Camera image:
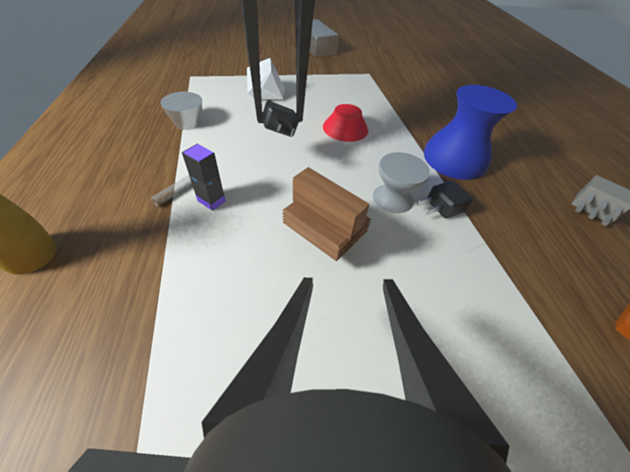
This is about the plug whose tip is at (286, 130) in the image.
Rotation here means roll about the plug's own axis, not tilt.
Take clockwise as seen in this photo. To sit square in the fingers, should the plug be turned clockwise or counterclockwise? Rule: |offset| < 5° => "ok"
counterclockwise
